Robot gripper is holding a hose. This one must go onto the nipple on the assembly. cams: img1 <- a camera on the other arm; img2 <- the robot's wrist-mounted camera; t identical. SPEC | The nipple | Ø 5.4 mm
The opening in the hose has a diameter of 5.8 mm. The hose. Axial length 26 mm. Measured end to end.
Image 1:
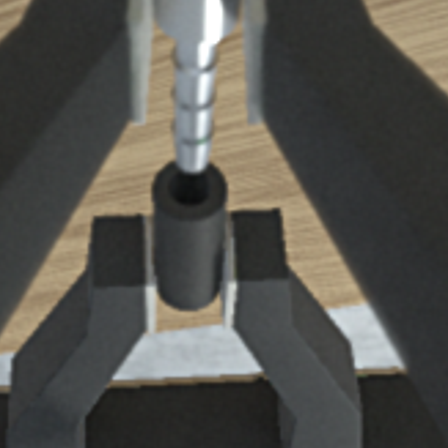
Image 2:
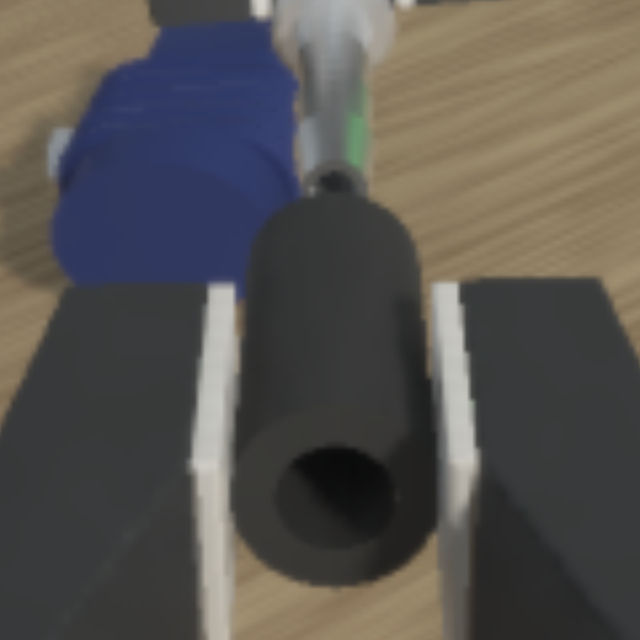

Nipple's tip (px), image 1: (192, 157)
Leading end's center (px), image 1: (189, 187)
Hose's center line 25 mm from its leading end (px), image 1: (188, 277)
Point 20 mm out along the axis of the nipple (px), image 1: (189, 233)
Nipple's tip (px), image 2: (334, 191)
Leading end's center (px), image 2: (333, 270)
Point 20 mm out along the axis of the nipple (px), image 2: (335, 345)
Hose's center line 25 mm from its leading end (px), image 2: (335, 486)
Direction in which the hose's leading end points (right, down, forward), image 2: [-0.01, -0.47, 0.88]
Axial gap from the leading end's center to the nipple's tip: 9.0 mm
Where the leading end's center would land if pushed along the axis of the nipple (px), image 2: (333, 205)
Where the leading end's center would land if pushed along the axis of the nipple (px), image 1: (190, 150)
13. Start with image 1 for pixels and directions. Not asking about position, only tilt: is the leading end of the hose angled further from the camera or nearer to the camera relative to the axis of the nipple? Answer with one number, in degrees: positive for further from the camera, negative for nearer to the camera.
2
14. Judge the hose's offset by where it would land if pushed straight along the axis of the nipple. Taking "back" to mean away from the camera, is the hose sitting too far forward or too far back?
too far back
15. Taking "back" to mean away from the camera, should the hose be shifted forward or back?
forward
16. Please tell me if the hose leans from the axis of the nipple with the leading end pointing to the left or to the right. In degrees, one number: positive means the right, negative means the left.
0
